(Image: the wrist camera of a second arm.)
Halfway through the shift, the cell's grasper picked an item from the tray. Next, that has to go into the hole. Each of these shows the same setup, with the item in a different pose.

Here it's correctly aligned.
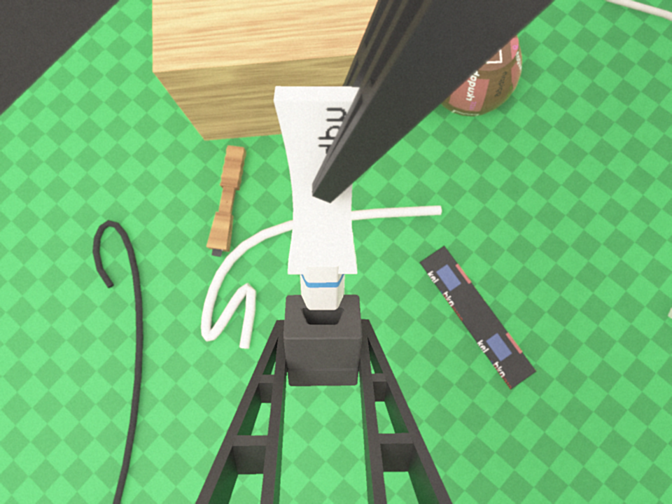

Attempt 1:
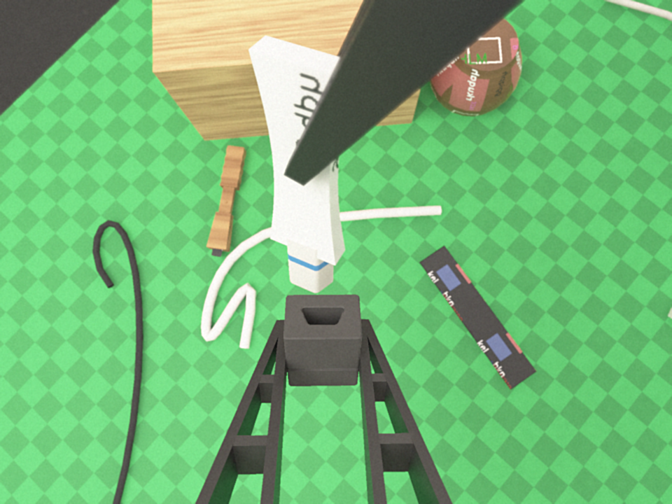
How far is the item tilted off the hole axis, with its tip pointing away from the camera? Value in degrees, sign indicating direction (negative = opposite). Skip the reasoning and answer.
4.5

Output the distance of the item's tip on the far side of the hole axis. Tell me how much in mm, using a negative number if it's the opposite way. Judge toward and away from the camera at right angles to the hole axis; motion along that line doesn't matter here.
-0.7

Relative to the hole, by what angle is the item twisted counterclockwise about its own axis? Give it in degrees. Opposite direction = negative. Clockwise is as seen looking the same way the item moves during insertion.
-27.8
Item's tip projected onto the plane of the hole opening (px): (309, 317)

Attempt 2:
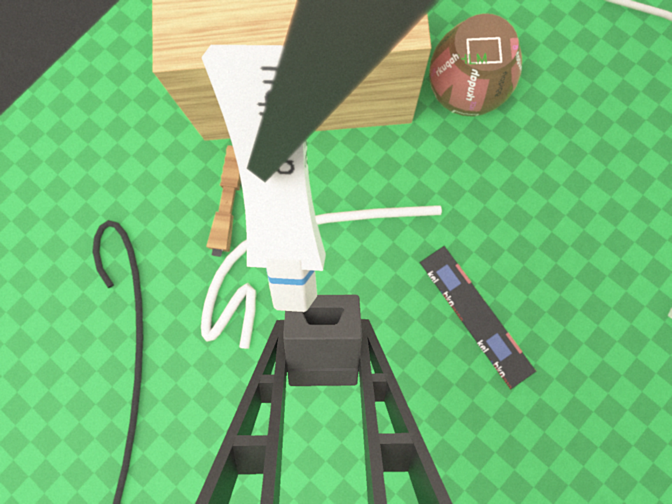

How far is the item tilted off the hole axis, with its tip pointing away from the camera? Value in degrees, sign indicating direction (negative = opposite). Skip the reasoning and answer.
-3.3

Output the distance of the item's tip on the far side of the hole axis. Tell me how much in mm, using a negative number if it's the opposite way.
-7.7

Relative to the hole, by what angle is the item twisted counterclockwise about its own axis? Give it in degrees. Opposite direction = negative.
-7.5
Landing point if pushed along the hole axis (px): (295, 339)

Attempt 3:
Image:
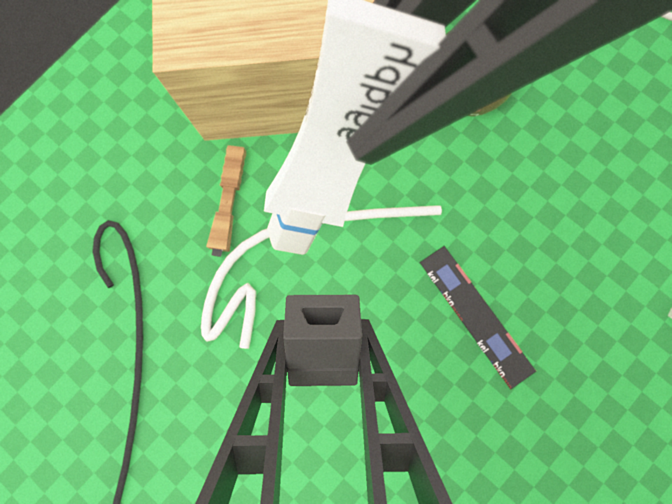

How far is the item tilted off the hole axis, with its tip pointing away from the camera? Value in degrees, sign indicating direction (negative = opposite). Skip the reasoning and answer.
14.7

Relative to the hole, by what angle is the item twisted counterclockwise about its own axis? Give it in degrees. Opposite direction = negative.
-0.8
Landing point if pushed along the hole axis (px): (295, 315)

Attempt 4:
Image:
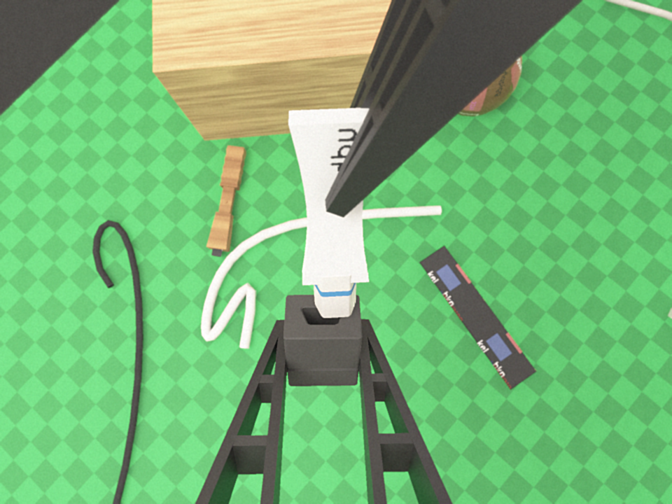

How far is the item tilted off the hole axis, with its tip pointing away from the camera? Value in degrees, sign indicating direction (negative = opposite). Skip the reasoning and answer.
-0.3

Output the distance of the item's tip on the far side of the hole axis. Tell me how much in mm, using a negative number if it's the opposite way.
1.8

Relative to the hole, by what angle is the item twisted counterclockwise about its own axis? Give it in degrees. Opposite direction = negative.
2.1
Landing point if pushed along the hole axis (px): (335, 310)

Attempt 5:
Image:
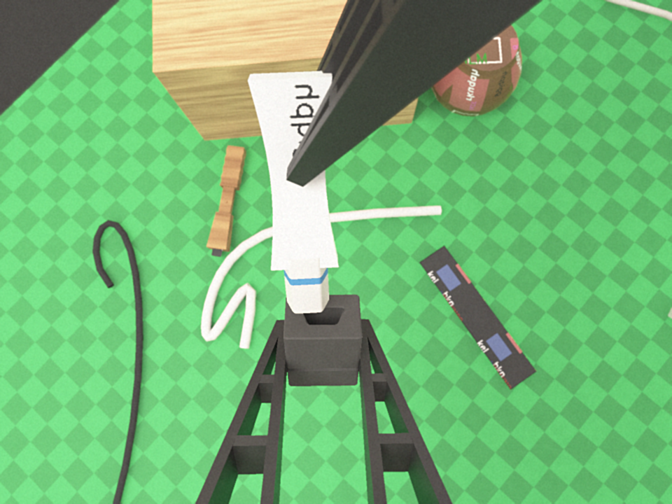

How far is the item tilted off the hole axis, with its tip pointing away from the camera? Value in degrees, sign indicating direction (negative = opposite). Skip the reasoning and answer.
-13.7

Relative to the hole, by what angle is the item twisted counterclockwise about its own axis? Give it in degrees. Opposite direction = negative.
1.3
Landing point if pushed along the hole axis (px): (308, 315)

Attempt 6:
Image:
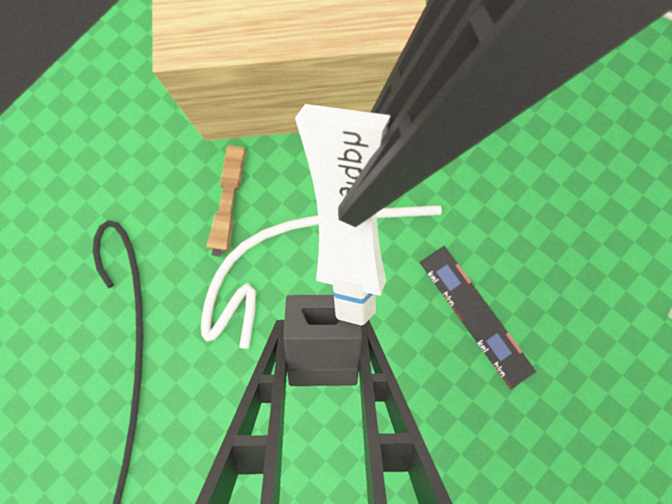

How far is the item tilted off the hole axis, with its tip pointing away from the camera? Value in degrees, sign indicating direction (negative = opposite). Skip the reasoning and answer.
-0.4

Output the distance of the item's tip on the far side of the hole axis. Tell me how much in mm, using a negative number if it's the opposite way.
-0.9

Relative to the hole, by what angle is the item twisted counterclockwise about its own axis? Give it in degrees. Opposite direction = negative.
-20.8
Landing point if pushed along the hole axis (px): (352, 318)

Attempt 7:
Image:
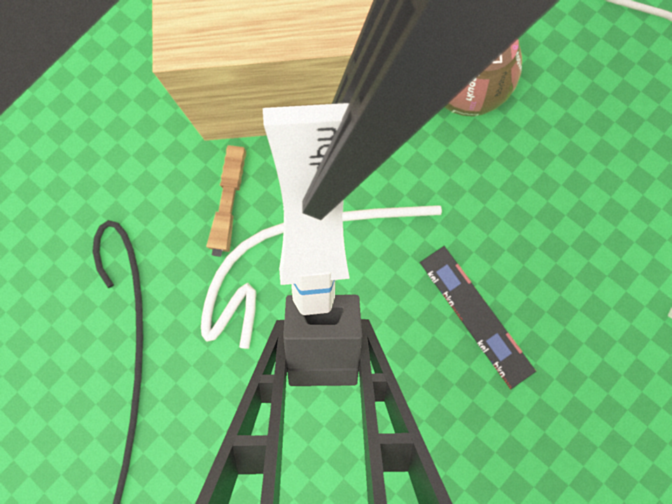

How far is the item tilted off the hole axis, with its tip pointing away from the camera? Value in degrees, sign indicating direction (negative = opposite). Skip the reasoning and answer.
3.6

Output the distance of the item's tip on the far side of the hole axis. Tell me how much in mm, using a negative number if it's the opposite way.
0.1

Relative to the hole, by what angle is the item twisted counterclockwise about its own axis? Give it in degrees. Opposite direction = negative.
6.4
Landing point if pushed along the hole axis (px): (315, 315)
